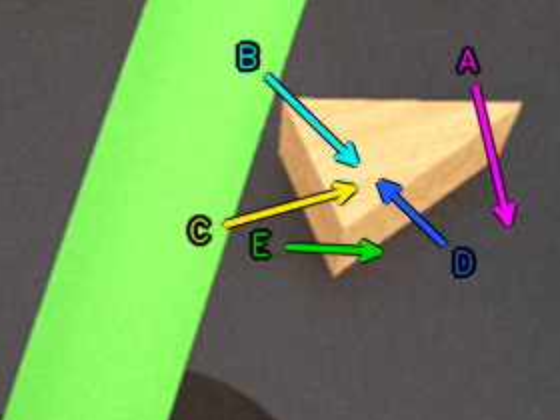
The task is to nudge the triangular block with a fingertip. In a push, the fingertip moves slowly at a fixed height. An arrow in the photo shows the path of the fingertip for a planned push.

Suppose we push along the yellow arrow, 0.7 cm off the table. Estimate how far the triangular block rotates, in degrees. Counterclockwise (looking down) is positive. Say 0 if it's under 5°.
0
